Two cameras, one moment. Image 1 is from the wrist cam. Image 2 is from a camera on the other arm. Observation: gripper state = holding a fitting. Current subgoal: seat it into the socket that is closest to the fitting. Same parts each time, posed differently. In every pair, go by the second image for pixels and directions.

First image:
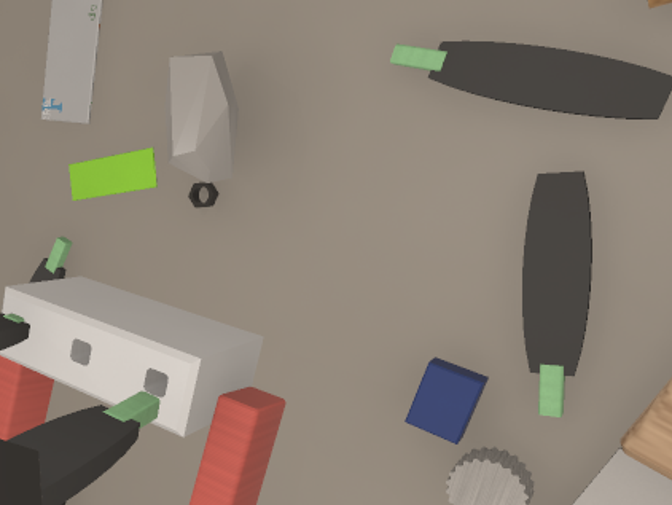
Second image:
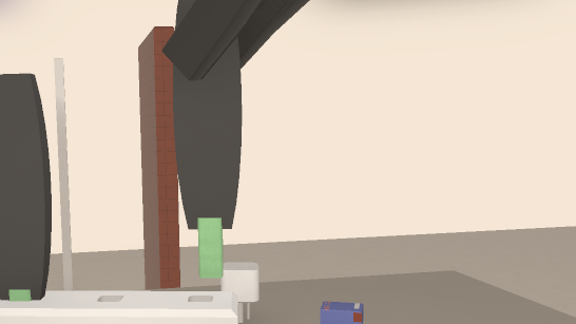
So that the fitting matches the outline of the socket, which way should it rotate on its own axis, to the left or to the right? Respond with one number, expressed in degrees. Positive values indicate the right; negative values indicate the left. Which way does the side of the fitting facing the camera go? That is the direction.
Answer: 1
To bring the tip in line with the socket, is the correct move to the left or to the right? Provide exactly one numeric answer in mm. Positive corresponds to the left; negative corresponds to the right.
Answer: 3.0
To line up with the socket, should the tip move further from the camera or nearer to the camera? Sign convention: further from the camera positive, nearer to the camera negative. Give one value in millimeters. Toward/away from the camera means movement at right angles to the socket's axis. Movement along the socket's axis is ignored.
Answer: 3.3
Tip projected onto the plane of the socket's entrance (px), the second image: (211, 301)

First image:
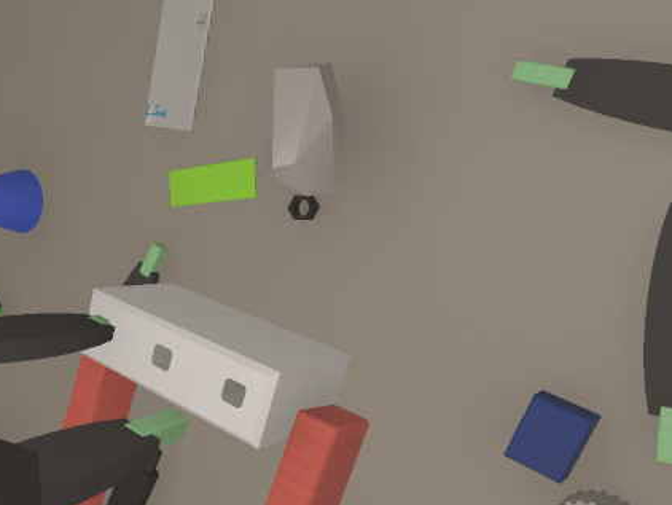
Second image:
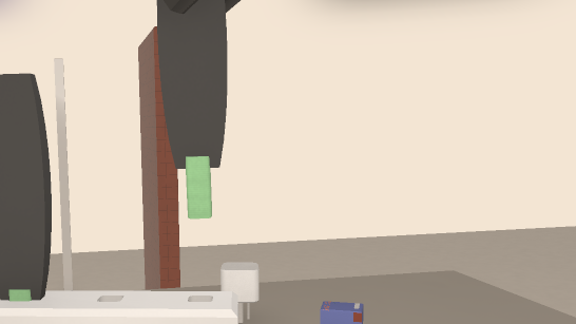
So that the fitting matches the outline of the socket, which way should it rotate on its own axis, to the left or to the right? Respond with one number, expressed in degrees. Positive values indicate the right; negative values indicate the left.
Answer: -1
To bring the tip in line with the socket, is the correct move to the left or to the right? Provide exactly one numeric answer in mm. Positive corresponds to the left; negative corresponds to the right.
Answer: 0.3
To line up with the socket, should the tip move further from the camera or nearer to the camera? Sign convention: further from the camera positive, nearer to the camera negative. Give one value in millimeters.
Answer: 3.9
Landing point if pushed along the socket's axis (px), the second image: (201, 302)
